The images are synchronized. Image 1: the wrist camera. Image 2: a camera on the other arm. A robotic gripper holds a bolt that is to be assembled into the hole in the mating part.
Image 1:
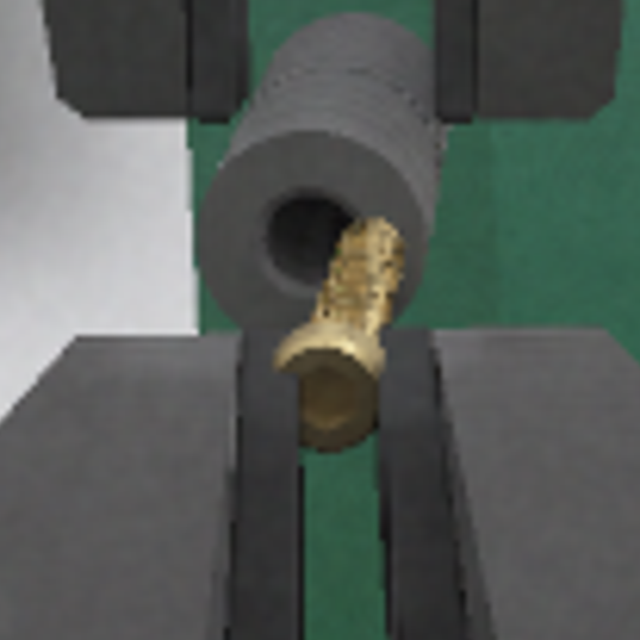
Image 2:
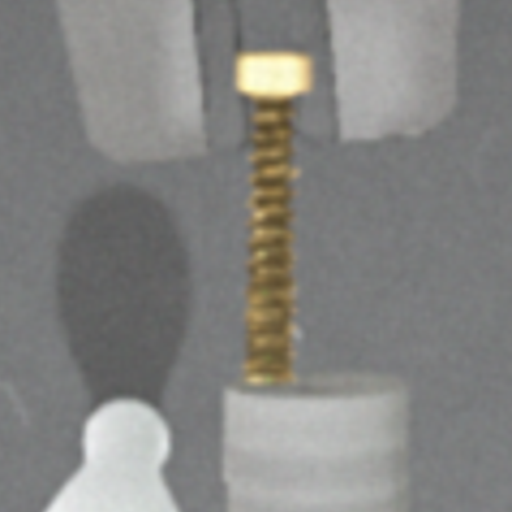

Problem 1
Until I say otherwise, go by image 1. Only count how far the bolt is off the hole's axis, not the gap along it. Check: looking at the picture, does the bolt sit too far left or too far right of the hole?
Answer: Too far right
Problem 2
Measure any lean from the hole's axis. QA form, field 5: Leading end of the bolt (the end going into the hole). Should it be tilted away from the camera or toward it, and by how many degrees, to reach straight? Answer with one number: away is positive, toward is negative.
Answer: 2°
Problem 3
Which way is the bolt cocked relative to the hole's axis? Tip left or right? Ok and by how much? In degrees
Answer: 1 degree right
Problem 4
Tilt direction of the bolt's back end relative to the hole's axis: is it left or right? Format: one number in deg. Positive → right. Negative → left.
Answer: -1
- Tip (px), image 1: [372, 250]
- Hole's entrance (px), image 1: [310, 243]
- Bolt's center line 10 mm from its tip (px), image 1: [347, 326]
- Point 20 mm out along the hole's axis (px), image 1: [261, 395]
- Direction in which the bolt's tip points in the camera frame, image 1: [0.11, -0.22, 0.97]
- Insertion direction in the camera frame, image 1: [0.08, -0.20, 0.98]
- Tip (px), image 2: [268, 380]
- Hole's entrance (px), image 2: [316, 384]
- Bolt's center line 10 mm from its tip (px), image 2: [271, 201]
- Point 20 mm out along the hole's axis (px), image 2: [313, 21]
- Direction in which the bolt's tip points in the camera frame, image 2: [-0.02, 0.99, 0.12]
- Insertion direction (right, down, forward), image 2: [0.01, 0.99, 0.14]
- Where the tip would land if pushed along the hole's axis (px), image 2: [268, 384]
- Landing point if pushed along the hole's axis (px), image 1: [372, 249]
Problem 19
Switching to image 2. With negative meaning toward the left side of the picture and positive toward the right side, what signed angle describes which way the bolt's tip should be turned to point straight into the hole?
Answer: +2°
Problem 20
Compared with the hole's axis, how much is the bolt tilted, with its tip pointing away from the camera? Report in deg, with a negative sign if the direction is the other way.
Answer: -1
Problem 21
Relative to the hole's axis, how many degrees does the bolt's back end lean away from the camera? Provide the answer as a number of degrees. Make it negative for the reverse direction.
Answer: 1
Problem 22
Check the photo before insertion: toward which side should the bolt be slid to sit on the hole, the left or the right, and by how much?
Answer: The right, 2.7 mm
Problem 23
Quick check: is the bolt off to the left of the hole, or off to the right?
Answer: It's off to the left.
